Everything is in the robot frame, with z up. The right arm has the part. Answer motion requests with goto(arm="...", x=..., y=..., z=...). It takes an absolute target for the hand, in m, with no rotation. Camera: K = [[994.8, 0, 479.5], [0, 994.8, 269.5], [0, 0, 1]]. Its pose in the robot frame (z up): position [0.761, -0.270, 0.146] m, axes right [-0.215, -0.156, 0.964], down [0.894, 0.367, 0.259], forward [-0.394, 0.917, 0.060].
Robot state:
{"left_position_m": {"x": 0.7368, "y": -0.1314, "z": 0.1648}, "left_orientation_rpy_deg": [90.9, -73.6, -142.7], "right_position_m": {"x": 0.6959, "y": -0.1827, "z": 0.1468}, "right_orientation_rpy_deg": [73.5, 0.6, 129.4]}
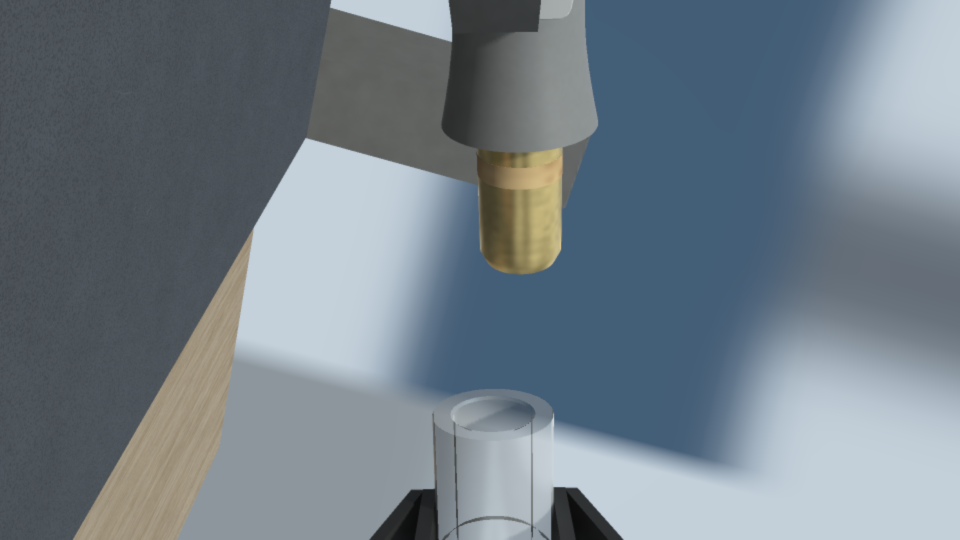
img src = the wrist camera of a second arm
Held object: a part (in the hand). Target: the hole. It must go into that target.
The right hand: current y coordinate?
-0.1827 m
